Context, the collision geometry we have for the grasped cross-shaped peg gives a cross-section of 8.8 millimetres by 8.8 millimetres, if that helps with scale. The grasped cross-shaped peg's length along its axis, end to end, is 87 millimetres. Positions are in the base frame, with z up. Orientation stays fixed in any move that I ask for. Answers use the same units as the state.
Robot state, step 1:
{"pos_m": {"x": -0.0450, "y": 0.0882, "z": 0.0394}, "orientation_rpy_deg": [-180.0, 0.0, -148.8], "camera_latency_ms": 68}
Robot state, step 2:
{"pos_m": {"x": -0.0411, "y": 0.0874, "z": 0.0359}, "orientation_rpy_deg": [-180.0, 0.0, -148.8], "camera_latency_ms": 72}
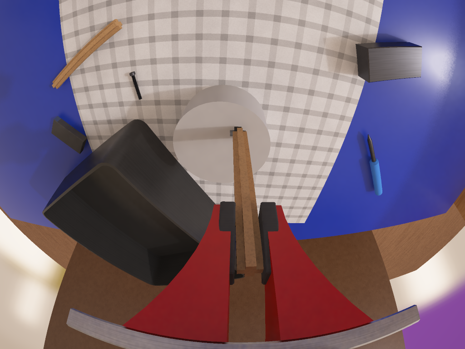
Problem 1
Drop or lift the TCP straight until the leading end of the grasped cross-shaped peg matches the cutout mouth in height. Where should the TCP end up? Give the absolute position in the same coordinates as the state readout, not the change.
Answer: {"x": -0.0411, "y": 0.0874, "z": 0.0336}

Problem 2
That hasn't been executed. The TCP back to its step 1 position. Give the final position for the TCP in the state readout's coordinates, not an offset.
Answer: {"x": -0.0450, "y": 0.0882, "z": 0.0394}
